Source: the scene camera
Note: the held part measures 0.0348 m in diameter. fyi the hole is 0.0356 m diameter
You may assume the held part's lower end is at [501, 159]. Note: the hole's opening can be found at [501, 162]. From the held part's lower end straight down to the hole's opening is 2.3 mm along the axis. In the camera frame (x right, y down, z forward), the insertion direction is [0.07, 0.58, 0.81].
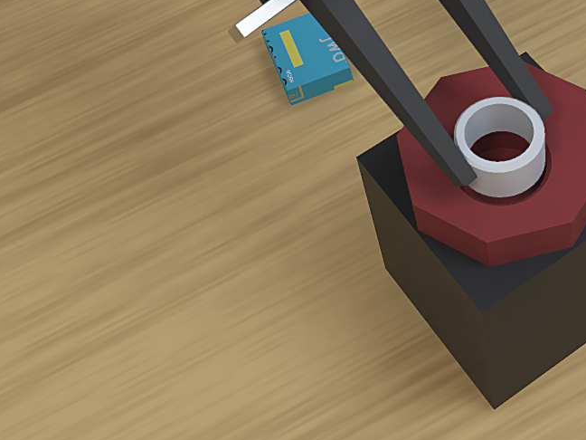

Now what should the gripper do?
It's lined up and straight, so push it straight in.
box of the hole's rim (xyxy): [456, 125, 546, 201]
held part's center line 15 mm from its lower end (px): [499, 138]
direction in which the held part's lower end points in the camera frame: [0.07, 0.58, 0.81]
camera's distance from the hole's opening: 46.6 cm
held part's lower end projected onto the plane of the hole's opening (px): [501, 162]
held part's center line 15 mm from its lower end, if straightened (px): [499, 138]
